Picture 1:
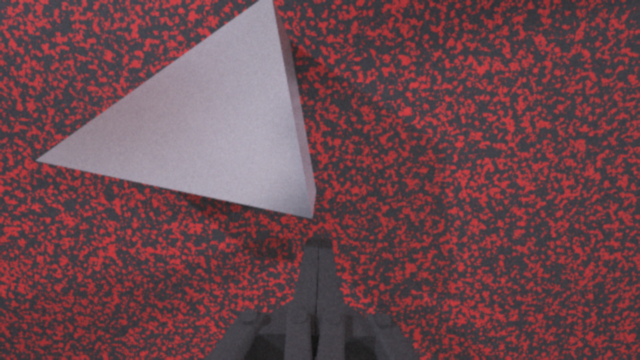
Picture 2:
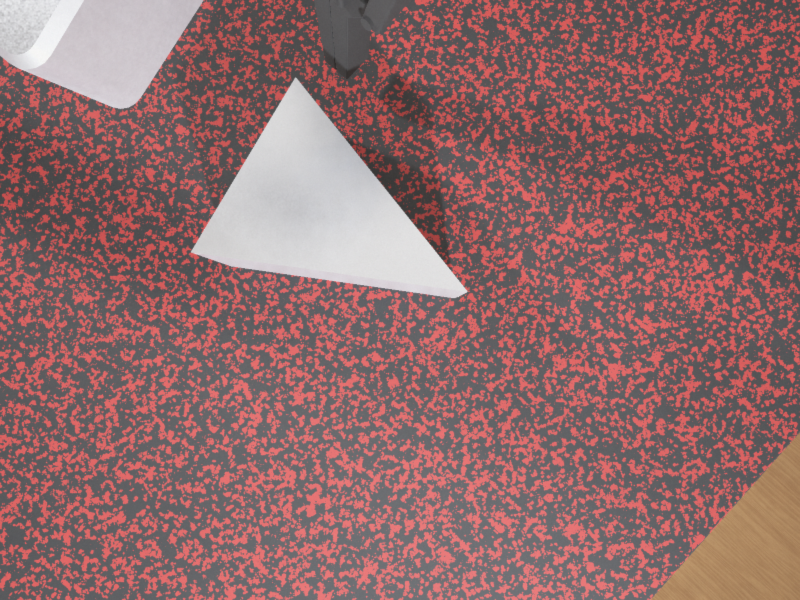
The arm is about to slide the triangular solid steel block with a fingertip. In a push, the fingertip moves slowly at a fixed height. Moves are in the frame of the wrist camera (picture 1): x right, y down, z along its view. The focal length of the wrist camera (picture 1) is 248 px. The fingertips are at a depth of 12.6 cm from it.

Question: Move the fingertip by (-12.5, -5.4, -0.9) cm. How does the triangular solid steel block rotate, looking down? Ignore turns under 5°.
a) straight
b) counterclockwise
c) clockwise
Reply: a

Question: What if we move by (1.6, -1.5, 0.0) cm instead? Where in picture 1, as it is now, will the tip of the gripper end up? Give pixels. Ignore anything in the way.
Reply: (349, 221)

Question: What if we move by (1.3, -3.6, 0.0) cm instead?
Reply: (344, 179)
